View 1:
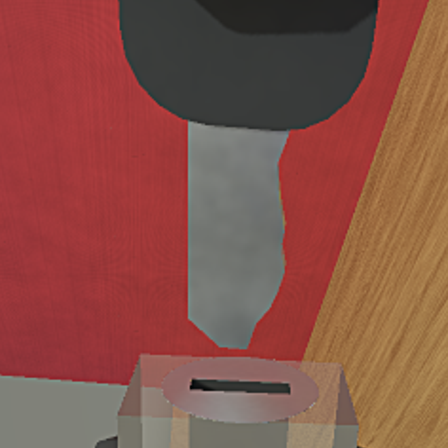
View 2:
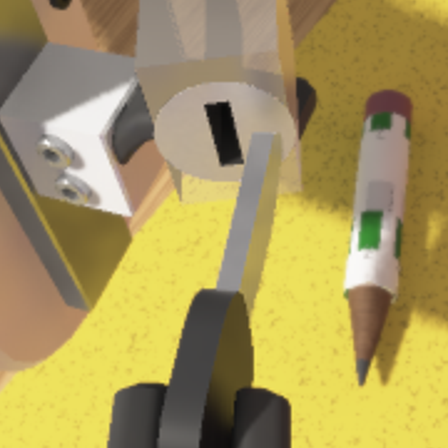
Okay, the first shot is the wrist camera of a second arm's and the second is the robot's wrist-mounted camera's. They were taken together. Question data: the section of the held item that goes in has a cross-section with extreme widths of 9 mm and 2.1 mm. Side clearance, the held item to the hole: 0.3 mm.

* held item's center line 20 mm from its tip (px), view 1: (242, 142)
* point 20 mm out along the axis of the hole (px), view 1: (250, 171)
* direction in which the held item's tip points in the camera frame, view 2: [0.17, -0.84, 0.52]
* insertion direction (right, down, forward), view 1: [-0.06, 0.91, 0.41]
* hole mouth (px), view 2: (224, 134)
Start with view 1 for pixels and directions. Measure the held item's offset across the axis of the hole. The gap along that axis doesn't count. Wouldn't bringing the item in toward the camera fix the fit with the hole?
Yes
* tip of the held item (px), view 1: (234, 342)
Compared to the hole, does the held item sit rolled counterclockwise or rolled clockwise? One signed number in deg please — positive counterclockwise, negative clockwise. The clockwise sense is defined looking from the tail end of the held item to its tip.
-3.4
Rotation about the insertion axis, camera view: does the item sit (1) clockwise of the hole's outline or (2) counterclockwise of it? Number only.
1
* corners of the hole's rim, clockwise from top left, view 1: (191, 378), (289, 383), (290, 394), (189, 390)
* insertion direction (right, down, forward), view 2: [-0.03, -0.83, 0.56]
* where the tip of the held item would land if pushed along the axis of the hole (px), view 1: (233, 365)
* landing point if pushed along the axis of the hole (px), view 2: (271, 123)
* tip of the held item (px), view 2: (272, 141)
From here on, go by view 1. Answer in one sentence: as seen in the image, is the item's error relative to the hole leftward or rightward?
Its error is leftward.
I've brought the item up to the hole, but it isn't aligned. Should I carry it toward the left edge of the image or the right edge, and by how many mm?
The right edge, 0.8 mm
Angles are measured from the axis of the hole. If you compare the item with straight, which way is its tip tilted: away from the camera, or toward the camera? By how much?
Away from the camera, 11.3 degrees
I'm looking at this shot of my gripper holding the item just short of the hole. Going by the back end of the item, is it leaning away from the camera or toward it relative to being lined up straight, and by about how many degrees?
Toward the camera, 11.3°
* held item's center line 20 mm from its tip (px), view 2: (235, 304)
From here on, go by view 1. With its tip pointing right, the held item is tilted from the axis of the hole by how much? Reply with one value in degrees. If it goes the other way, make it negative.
-0.3
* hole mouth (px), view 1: (240, 386)
